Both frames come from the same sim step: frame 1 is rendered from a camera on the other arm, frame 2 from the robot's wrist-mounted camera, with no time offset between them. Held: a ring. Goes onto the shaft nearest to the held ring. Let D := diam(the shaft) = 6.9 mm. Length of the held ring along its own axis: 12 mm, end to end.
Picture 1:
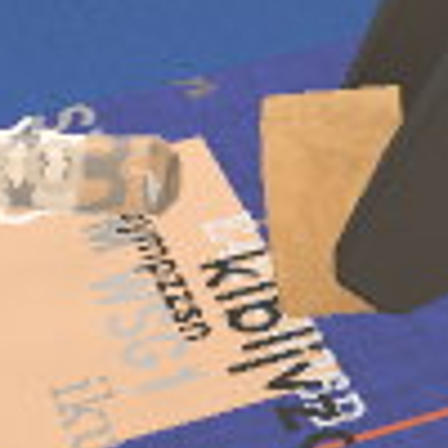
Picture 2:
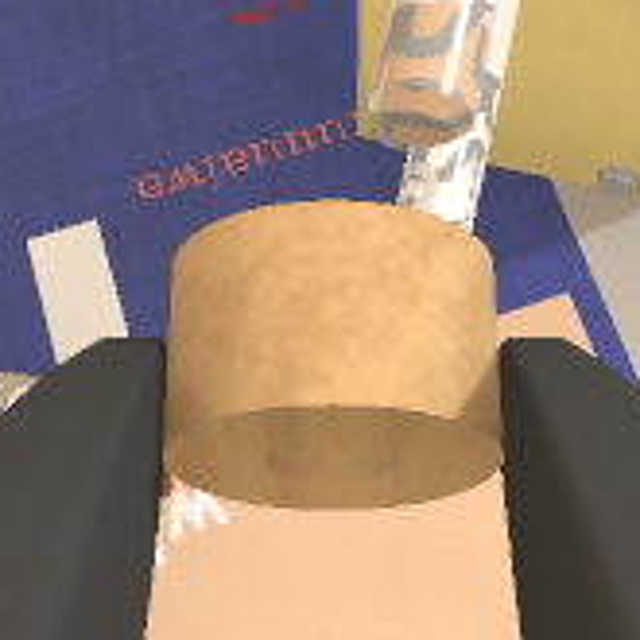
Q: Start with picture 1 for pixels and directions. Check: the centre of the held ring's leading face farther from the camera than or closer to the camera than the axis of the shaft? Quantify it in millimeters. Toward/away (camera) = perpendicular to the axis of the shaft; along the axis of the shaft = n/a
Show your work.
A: Picture 1: leading end at (274, 208), shaft at (173, 177)
Picture 2: leading end at (333, 266), shaft at (417, 128)
Let g be the gap along the axis, d the offset away from picture 1's camera, and s the offset downward in picture 1
s ≈ 2.2 mm
In picture 1 it looks 8.7 mm out along the axis: 0.95 g + 0.31 d = 8.7
In picture 2 it looks -3.0 mm across the axis (right is positive): 0.87 d - 0.5 s = -3.0
Solving: g = 9.9 mm, d = -2.2 mm
Final answer: 2.2 mm closer
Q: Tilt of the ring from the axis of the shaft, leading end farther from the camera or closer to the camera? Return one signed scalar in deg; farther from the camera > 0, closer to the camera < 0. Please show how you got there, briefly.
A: If it were straight, the ring would be seen about 74° from end-on
It's seen about 85° from end-on
Its rear end leans 85 - 74 = 11° farther from the camera, so its leading end points closer to the camera
Final answer: -11
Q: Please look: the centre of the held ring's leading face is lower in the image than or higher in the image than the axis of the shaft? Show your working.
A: Leading end at (274, 208), shaft at (173, 177)
Gap along the axis ≈ 9.9 mm
Pushed straight on, it lands at (164, 202)
Its miss has a component of 25.4 px down in the image
Scale that way ≈ 11.41 px/mm
Offset = 25.4 / 11.41 = 2.2 mm
Final answer: Lower
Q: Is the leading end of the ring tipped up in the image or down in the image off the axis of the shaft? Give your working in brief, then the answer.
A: Leading end at (274, 208)
10 mm back along its center line: (390, 198)
If it were straight, that would be at (387, 213)
The difference has a component of 15.1 px up in the image
At about 11.55 px/mm, that's 15.1 / 11.55 = 1.3 mm
Its rear end leans asin(1.3 / 10) = 7° that way, so its leading end points down in the image
Final answer: Down
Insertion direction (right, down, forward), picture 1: [-0.99, -0.05, 0.12]
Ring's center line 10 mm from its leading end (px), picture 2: (333, 431)
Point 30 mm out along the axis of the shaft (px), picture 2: (301, 618)
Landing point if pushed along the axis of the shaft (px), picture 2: (369, 122)
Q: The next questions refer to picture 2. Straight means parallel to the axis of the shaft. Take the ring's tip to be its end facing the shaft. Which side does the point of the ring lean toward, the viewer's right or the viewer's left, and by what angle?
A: The viewer's left, 13°
